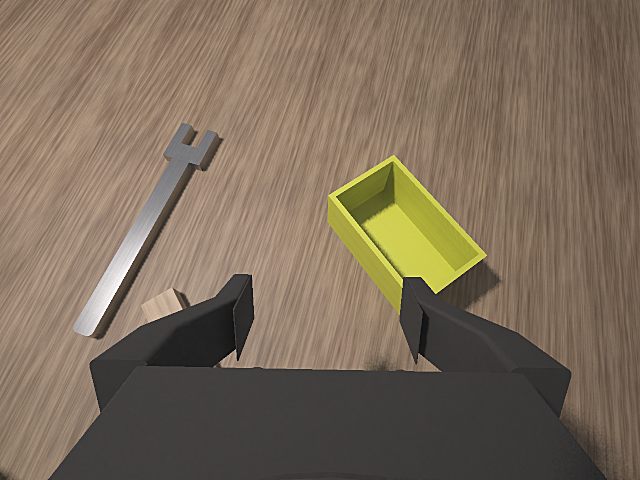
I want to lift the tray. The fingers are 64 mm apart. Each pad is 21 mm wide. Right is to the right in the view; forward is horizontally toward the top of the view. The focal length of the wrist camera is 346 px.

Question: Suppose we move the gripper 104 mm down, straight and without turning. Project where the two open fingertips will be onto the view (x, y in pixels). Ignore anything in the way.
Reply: [280, 328] and [370, 330]

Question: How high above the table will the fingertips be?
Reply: 27 mm

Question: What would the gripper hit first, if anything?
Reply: Nothing
